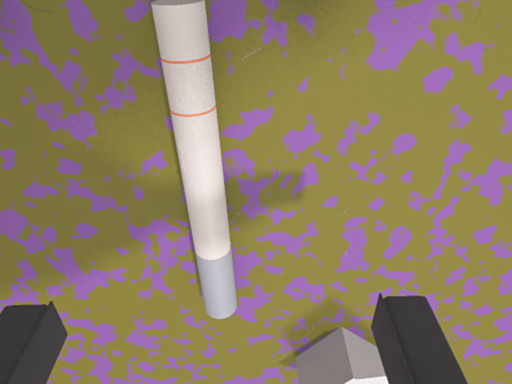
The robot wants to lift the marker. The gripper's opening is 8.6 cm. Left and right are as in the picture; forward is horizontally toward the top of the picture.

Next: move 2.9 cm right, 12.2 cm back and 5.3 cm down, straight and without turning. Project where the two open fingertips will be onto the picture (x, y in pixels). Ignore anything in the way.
[211, 376] and [362, 372]

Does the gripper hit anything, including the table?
Yes.
